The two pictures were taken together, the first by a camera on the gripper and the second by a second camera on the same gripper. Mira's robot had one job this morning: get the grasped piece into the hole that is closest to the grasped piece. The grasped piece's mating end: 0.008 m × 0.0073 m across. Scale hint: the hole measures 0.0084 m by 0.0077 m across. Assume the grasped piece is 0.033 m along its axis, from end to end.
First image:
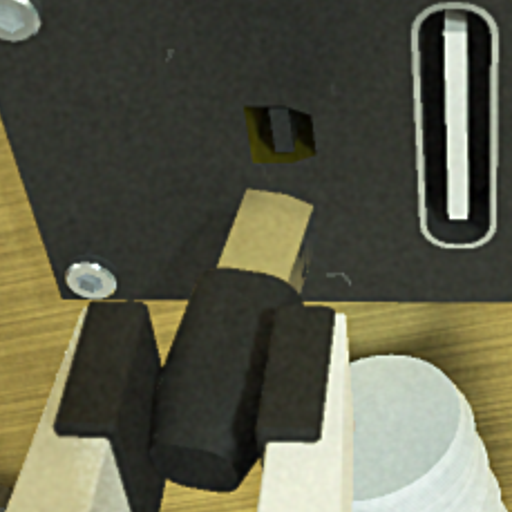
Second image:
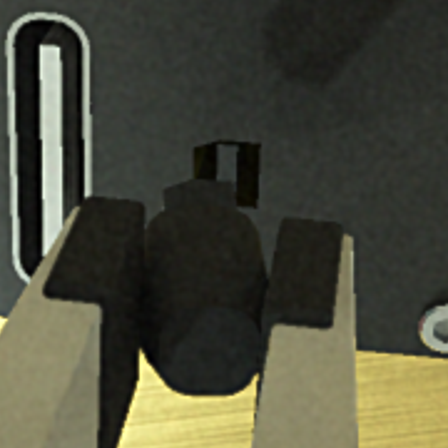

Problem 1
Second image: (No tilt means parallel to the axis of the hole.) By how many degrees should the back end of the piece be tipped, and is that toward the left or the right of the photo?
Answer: 8.1°, toward the left.

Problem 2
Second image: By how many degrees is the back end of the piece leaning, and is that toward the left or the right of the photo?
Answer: 8.1°, toward the right.

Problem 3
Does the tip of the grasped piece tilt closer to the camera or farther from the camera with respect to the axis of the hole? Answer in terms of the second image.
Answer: farther

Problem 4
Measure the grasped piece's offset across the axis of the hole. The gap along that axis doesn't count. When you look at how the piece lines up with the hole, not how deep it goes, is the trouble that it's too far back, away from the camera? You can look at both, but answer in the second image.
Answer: No

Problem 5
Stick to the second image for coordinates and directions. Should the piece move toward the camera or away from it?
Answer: away
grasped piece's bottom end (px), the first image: (284, 216)
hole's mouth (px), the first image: (280, 135)
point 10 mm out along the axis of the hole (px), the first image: (270, 192)
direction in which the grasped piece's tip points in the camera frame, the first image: [0.20, -0.81, 0.55]
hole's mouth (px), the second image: (225, 173)
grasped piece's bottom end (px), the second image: (196, 214)
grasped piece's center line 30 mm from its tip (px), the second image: (207, 339)
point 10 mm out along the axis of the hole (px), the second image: (214, 214)
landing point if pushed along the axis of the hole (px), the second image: (211, 162)
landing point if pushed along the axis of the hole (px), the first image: (296, 143)

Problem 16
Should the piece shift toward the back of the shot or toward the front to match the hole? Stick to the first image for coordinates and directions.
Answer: Toward the front

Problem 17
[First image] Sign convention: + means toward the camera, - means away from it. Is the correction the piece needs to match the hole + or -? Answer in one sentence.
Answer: The correction is +.
